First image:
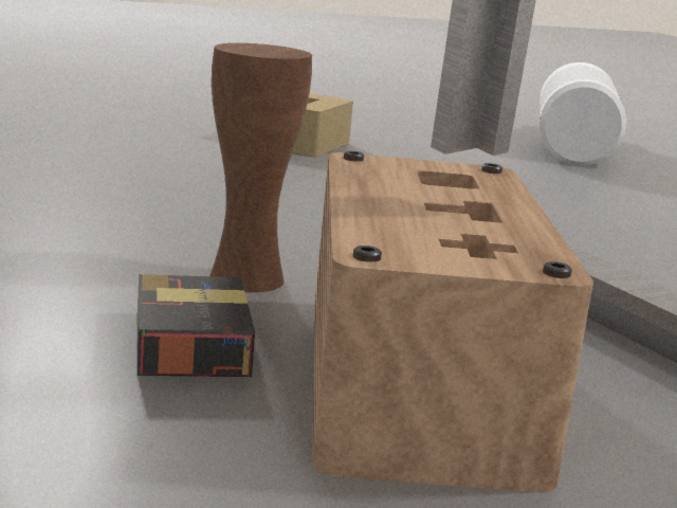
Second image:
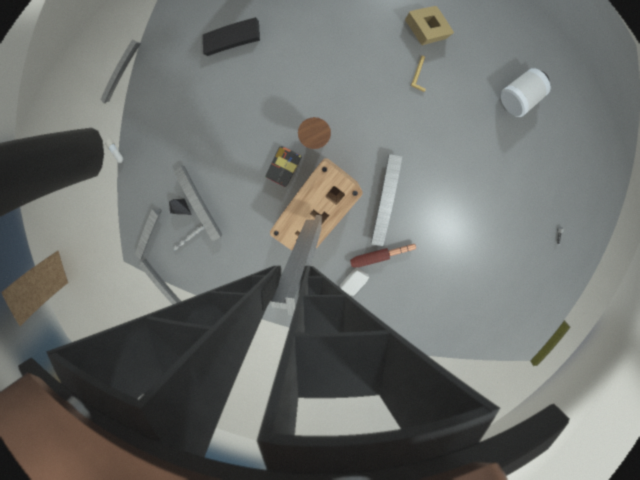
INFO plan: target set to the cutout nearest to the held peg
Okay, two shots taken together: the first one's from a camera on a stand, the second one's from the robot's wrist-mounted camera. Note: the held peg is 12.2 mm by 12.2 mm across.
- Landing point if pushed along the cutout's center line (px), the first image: (453, 211)
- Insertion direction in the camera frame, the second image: [0.06, -0.41, 0.91]
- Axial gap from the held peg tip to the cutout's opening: 12.5 mm
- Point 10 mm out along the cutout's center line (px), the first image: (468, 158)

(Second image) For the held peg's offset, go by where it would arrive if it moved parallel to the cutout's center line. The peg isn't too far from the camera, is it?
Yes, it is.

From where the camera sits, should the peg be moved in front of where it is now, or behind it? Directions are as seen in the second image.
in front
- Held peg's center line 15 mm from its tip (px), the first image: (474, 67)

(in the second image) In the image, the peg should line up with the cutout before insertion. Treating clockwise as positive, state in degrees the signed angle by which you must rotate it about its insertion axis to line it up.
+37°
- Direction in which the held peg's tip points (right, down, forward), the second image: [0.14, -0.51, 0.85]

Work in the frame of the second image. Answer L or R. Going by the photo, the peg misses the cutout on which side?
L

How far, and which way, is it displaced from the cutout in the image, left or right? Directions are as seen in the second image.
2.3 mm left
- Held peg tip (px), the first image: (461, 146)
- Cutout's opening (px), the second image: (317, 216)

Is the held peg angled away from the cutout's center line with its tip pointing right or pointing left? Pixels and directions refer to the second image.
Right

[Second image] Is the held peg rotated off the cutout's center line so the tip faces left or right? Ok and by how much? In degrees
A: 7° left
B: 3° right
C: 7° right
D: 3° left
B

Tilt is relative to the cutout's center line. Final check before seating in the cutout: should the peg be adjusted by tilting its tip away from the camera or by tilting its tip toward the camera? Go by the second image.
It should be adjusted by tilting its tip 7° away from the camera.

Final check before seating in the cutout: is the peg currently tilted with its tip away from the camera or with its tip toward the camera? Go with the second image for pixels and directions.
It is tilted with its tip 7° toward the camera.
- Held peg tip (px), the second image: (313, 222)
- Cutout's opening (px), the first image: (461, 209)
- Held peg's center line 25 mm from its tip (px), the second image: (307, 238)
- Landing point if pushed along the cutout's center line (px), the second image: (315, 216)
